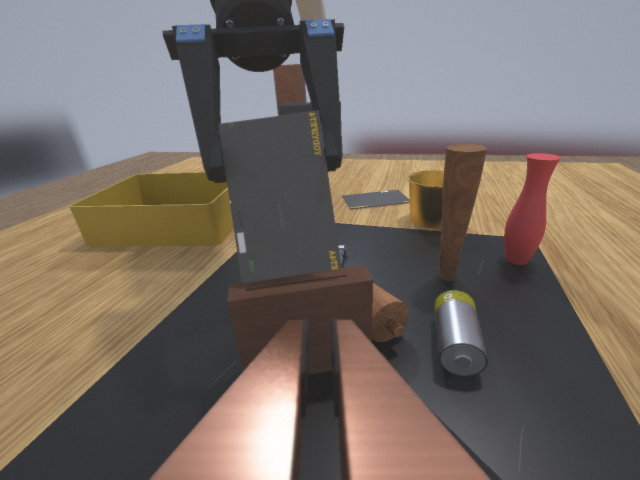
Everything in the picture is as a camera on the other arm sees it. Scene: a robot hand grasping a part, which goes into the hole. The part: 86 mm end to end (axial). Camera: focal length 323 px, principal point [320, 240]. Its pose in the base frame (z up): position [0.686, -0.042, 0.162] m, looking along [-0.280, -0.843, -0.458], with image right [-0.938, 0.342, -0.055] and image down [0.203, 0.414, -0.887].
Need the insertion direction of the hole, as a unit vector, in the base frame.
[0.00, 0.00, -1.00]
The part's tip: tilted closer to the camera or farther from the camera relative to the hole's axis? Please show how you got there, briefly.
If it were straight, the part would be seen about 57° from end-on
It's seen about 84° from end-on
Its back end leans 84 - 57 = 27° farther from the camera, so its tip points closer to the camera
Final answer: Closer
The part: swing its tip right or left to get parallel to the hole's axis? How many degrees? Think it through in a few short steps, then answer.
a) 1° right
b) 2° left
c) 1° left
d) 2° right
Tip at [292, 276]
50 mm back along its center line: [278, 183]
If it were straight, that would be at [282, 186]
The difference has a component of 3.6 px left
At about 2.01 px/mm, that's 3.6 / 2.01 = 1.8 mm
Its back end leans asin(1.8 / 50) = 2° that way, so its tip points right
Final answer: b
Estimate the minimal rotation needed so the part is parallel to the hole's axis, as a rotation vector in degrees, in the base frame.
[-27, 4, 0]
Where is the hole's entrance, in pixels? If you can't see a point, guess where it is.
[297, 282]
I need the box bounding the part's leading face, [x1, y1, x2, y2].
[244, 269, 339, 283]
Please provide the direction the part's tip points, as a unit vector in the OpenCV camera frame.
[0.14, 0.99, 0.01]
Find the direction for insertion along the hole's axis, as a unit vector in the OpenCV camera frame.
[0.06, 0.89, 0.46]
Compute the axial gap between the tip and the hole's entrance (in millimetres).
3.9 mm
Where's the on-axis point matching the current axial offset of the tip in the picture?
[296, 276]
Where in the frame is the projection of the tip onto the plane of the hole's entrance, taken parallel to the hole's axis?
[292, 282]
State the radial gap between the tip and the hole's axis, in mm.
2.5 mm
